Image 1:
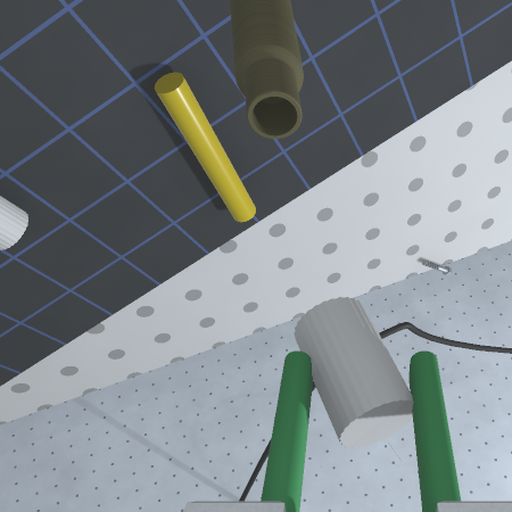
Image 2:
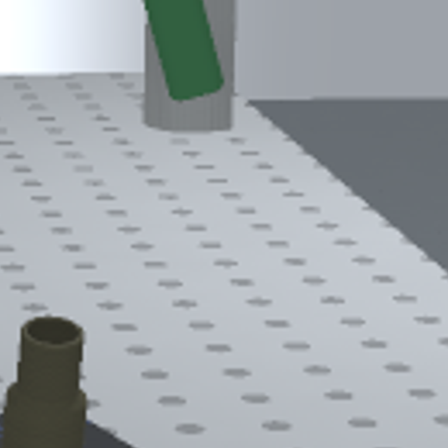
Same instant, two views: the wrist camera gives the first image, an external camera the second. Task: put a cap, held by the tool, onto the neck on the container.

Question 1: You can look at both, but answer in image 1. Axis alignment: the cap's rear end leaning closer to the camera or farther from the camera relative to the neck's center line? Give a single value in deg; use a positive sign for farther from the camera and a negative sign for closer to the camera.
-2
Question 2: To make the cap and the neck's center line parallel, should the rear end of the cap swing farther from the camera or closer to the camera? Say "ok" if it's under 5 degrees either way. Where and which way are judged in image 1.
ok
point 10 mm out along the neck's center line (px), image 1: [277, 141]
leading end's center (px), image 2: [187, 124]
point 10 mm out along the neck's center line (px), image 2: [56, 292]
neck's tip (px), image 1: [274, 116]
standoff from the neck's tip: 49.5 mm
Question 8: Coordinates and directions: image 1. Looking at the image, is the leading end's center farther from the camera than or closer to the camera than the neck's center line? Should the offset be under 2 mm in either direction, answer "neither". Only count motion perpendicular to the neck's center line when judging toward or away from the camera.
farther
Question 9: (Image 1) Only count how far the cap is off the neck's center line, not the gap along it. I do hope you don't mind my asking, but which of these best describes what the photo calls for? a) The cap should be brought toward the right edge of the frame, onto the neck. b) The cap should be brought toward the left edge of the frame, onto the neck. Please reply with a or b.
b
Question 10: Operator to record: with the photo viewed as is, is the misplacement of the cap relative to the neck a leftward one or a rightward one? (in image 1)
Rightward
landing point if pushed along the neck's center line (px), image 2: [165, 318]
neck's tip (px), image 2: [52, 331]
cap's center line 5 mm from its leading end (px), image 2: [188, 101]
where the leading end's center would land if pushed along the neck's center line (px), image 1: [308, 190]
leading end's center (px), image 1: [330, 323]
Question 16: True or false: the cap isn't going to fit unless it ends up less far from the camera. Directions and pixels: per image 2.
True
